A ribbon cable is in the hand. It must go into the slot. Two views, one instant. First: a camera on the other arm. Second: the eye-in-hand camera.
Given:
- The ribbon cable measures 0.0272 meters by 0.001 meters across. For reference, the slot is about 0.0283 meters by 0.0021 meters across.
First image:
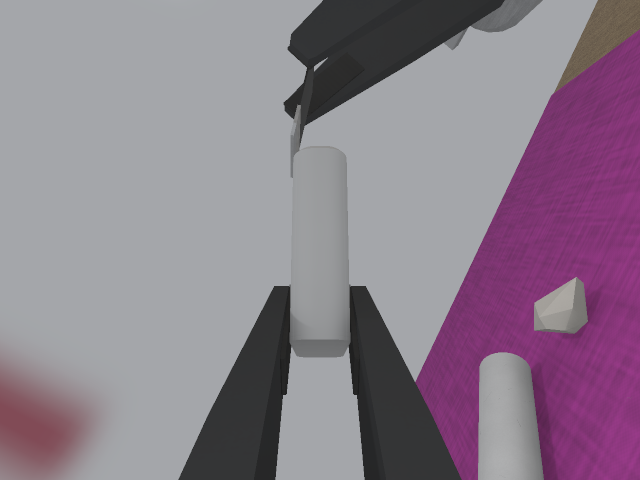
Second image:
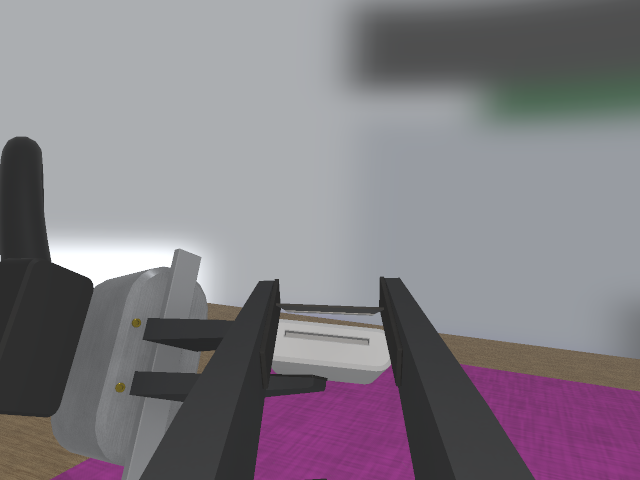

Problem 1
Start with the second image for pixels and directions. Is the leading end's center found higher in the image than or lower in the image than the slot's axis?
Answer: Higher

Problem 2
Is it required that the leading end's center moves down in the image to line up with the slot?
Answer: Yes

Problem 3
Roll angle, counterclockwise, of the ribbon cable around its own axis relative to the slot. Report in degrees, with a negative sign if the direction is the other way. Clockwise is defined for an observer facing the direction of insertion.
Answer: 3

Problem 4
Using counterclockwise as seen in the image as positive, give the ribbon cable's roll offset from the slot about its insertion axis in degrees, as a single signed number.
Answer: 3

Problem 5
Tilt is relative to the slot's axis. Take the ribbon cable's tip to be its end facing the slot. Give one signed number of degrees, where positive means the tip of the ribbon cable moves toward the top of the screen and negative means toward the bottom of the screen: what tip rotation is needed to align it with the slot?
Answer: -11

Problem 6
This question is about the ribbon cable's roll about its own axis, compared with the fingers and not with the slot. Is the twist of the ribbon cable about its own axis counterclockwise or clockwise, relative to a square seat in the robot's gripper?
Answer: Clockwise

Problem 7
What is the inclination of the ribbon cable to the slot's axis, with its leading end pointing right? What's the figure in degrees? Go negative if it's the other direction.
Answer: 1

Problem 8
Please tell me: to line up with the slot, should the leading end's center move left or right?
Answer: Left

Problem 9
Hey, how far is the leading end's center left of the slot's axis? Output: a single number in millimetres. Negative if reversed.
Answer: -1.0
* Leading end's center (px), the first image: (291, 158)
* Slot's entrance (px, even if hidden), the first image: (313, 183)
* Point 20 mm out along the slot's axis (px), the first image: (313, 125)
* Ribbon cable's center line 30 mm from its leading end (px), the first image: (310, 78)
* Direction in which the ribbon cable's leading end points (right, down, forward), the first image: [-0.19, 0.93, -0.32]
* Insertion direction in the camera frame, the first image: [0.00, 0.95, -0.32]
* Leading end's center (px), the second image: (330, 312)
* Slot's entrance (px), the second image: (326, 337)
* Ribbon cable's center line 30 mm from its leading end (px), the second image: (329, 307)
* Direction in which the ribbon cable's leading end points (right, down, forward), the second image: [0.02, 0.20, 0.98]
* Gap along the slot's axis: 8.6 mm
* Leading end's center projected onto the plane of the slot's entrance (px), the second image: (329, 318)
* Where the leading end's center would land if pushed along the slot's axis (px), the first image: (291, 183)
